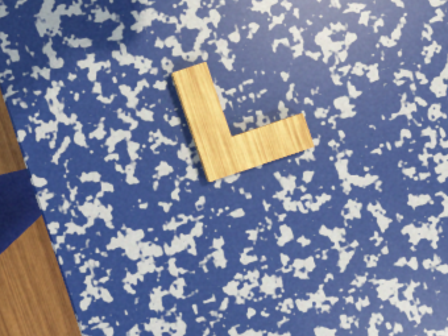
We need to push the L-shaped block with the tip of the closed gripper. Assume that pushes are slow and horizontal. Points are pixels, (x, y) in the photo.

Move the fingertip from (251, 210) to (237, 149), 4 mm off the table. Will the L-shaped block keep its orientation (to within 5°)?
Yes.
